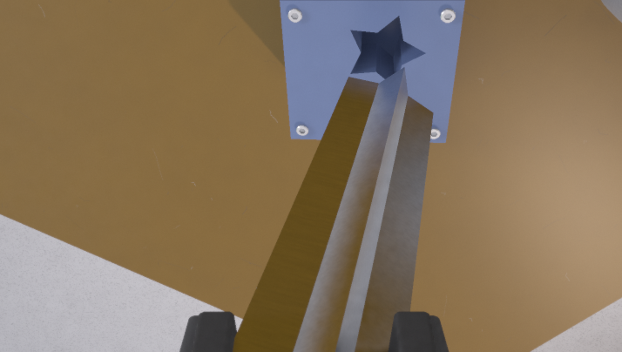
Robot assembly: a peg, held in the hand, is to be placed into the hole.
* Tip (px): [385, 106]
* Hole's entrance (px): [383, 52]
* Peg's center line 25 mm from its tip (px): [373, 147]
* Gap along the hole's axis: 36 mm
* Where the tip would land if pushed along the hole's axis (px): [384, 55]
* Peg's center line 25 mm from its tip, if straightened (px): [386, 152]
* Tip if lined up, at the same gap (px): [384, 103]

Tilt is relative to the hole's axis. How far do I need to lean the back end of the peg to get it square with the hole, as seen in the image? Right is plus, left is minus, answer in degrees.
8.1°

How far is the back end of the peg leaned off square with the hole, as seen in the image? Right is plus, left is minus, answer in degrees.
-8.1°

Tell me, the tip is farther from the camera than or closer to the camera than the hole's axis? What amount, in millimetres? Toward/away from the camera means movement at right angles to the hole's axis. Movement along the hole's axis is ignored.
1 mm farther

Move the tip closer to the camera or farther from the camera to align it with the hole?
Closer

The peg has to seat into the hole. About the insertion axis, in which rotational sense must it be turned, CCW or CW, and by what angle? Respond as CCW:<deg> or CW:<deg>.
CCW:2.3

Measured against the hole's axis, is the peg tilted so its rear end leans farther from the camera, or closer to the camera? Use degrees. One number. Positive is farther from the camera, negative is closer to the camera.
-4.0

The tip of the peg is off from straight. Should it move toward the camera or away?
toward
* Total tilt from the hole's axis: 9.1°
